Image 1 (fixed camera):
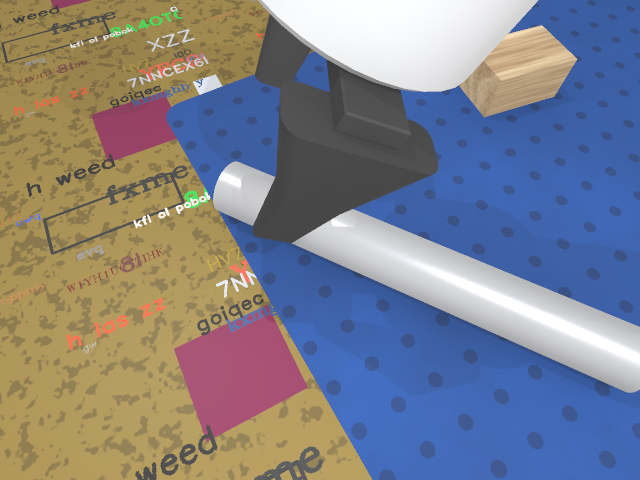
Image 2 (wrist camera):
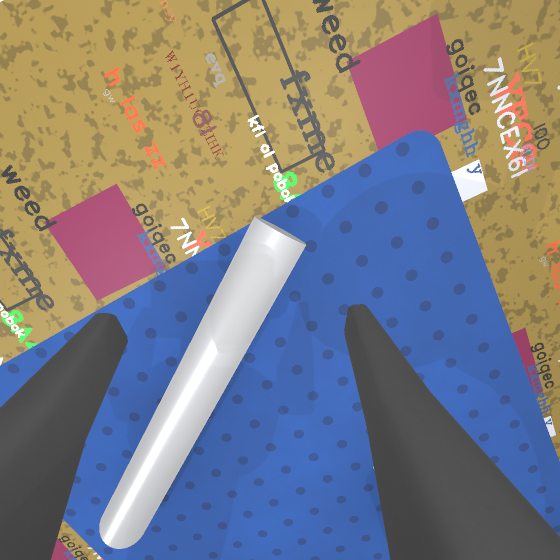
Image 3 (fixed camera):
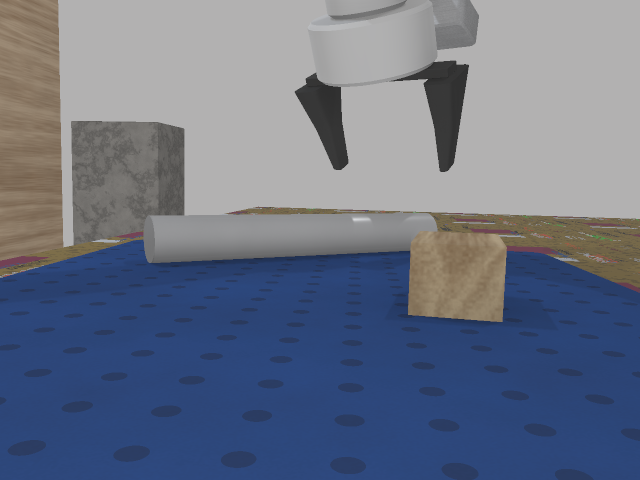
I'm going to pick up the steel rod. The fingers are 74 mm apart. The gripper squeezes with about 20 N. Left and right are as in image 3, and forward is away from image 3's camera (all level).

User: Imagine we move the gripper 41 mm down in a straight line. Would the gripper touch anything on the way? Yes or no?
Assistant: No
